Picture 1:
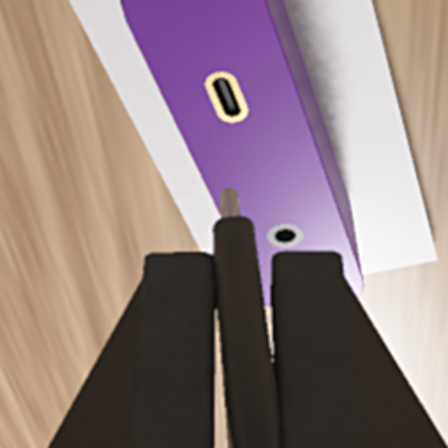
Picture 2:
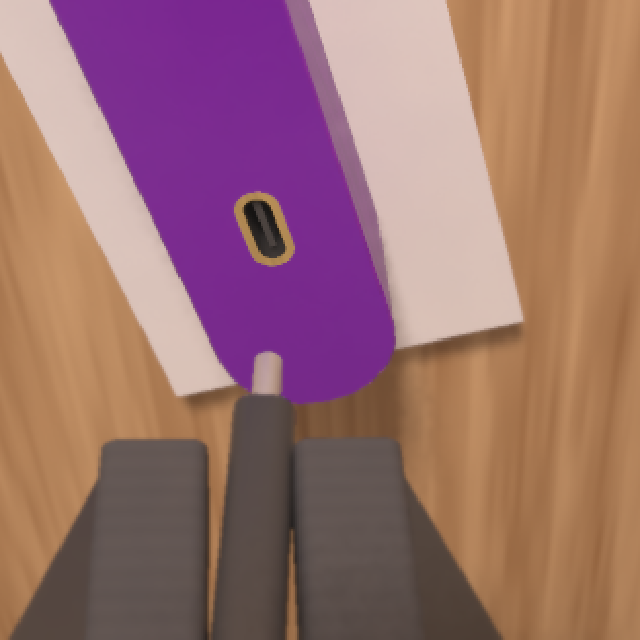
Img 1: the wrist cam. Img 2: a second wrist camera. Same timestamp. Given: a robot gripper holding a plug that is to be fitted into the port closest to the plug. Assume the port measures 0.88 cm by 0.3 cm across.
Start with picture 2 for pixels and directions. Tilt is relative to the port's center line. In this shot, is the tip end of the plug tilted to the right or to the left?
It's tilted to the right.
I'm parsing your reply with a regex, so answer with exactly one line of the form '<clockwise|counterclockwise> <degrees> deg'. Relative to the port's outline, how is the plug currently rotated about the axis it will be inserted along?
clockwise 17 deg
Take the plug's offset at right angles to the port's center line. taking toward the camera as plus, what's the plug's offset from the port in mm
+1 mm
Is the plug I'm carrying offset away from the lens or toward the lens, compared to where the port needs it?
It's offset toward the lens.
